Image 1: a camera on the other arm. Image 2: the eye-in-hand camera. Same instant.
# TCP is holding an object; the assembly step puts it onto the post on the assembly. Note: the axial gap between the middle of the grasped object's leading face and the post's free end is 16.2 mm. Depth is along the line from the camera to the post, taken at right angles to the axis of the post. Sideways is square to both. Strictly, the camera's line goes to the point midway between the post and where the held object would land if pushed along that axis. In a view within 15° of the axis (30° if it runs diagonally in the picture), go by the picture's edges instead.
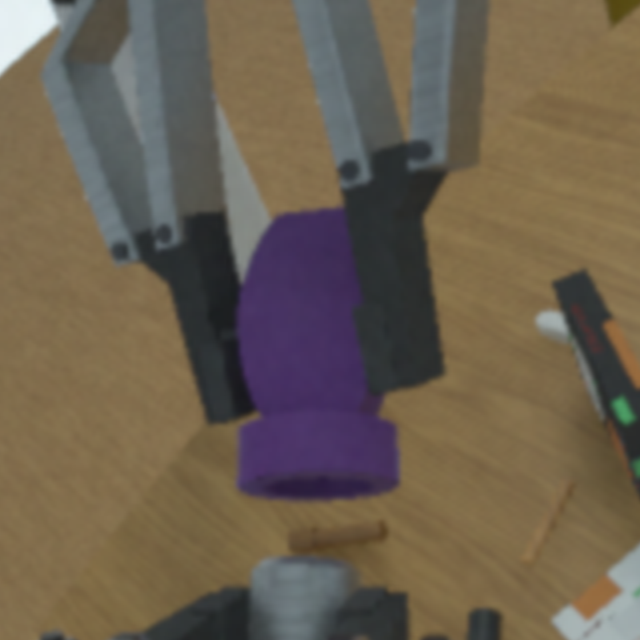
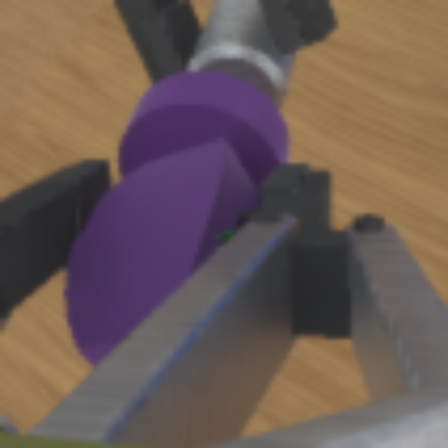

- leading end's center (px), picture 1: x=318, y=488
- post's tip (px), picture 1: x=306, y=564
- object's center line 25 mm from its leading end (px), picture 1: x=318, y=375
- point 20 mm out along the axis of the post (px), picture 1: x=311, y=471
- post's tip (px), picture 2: x=234, y=91
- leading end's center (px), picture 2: x=210, y=138
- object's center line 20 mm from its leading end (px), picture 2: x=190, y=197
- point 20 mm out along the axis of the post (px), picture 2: x=216, y=150
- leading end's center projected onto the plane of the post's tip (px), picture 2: x=225, y=91
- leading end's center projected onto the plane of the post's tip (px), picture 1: x=314, y=563

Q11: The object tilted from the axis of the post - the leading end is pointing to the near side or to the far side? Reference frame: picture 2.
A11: far side
